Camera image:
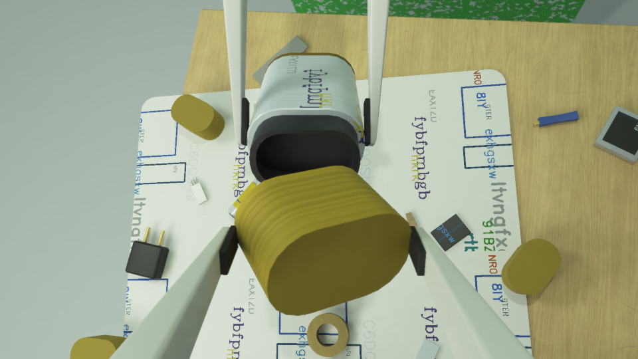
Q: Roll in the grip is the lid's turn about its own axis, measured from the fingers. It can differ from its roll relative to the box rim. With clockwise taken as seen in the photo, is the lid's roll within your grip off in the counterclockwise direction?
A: No

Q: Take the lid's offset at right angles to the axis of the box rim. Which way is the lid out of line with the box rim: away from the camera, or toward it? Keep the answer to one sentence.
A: It is out of line away from the camera.

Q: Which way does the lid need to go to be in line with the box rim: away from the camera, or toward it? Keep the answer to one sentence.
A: It needs to go toward the camera.

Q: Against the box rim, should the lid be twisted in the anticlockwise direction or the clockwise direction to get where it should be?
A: anticlockwise

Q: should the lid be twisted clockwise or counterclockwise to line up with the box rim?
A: counterclockwise

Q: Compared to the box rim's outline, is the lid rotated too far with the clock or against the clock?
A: with

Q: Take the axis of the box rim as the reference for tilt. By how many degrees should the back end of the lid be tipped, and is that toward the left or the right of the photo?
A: 26°, toward the left.
